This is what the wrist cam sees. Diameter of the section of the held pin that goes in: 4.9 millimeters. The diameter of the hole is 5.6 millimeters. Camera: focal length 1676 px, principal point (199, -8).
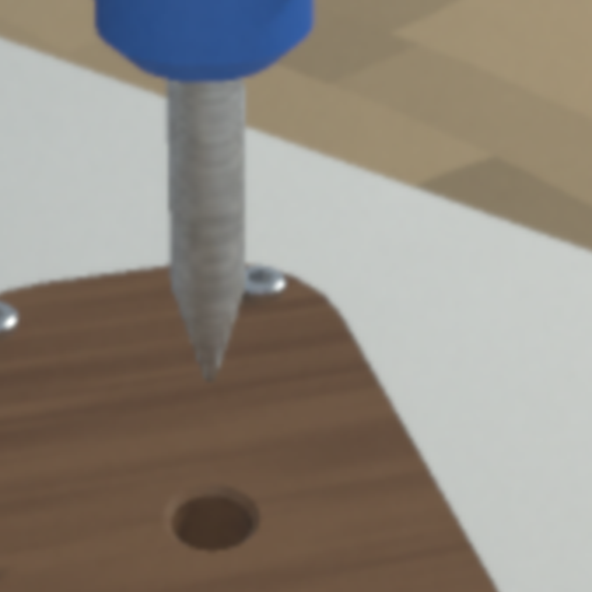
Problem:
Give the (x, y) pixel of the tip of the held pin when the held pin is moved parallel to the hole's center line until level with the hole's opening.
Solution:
(209, 501)
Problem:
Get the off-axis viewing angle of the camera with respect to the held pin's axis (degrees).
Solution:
56
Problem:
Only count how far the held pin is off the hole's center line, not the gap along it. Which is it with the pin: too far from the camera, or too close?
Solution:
Too far from the camera, 1.6 mm.
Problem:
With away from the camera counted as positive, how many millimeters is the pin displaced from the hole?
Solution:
1.6 mm
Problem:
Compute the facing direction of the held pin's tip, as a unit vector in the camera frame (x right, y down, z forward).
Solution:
[0.02, 0.93, 0.36]
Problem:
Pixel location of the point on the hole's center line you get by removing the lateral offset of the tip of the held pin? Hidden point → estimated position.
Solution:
(212, 393)
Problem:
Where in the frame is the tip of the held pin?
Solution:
(209, 378)
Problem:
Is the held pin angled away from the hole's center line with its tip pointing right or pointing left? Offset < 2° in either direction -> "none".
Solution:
none
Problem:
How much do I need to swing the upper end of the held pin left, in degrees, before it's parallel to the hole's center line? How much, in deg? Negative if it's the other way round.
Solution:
-1
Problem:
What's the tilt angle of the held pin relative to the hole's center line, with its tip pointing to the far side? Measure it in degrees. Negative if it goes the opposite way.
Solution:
-2
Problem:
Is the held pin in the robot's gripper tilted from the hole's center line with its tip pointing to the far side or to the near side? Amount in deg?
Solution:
2° to the near side
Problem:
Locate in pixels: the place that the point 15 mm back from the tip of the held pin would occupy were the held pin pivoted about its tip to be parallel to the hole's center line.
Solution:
(210, 182)
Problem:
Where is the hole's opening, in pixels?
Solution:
(211, 516)
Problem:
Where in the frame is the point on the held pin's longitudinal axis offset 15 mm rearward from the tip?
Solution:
(206, 177)
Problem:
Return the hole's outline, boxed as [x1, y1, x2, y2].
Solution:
[171, 489, 252, 545]
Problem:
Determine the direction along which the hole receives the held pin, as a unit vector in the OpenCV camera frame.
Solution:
[0.00, 0.92, 0.40]
